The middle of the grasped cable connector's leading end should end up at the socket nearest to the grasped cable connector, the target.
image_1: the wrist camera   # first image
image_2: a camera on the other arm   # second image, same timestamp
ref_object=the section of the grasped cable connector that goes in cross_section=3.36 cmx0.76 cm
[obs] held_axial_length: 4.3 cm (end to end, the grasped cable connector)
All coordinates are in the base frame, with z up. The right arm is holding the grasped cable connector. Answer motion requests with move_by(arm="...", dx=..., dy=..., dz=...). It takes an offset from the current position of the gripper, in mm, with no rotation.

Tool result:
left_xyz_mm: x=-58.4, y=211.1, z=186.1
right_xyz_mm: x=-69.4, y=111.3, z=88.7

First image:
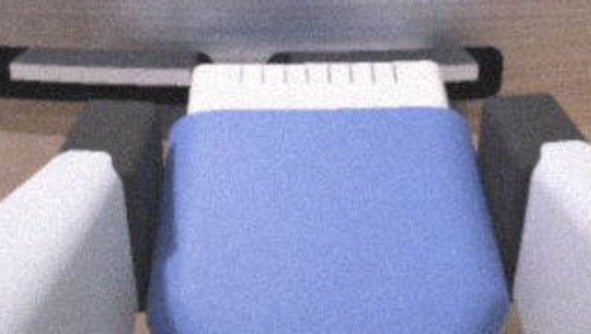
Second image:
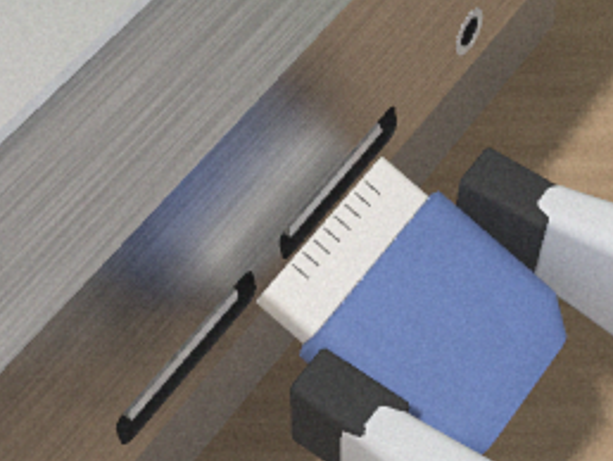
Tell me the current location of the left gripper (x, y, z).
x=-58.4, y=211.1, z=186.1
